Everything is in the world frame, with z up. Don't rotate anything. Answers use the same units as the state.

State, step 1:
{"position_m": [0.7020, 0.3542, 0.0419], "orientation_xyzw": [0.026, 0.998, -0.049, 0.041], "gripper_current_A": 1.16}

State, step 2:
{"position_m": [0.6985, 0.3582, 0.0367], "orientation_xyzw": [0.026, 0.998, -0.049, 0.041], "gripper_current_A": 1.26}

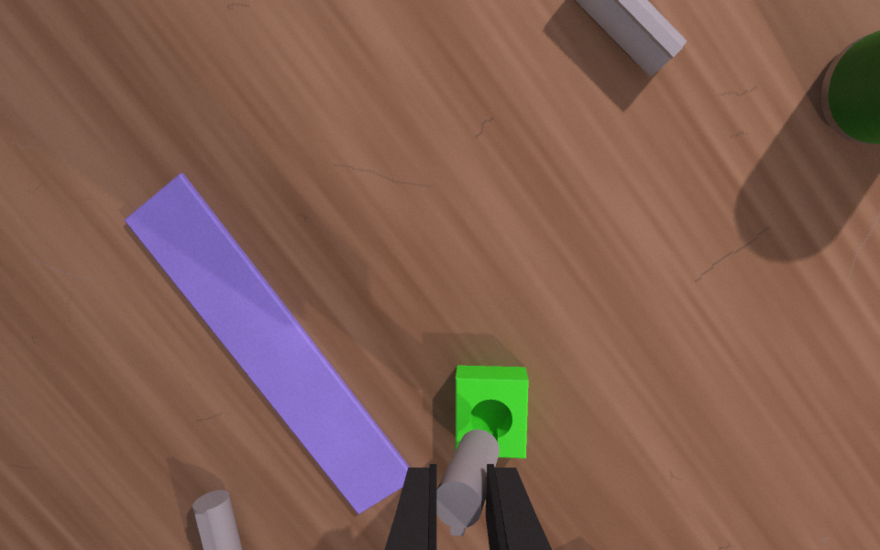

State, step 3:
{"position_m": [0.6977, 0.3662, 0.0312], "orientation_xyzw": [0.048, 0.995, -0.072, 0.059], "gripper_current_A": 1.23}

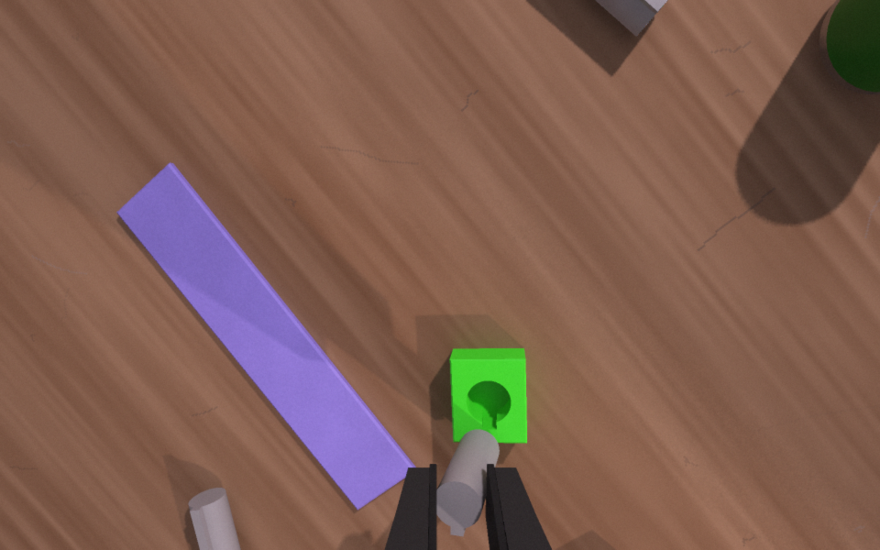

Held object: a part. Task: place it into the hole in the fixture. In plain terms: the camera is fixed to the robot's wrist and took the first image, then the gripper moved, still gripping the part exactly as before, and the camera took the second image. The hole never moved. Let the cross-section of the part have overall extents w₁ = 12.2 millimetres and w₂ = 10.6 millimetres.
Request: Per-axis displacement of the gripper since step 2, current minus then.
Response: [-0.0008, 0.0080, -0.0055]
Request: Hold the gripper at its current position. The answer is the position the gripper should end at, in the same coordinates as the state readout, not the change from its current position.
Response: [0.6977, 0.3662, 0.0312]
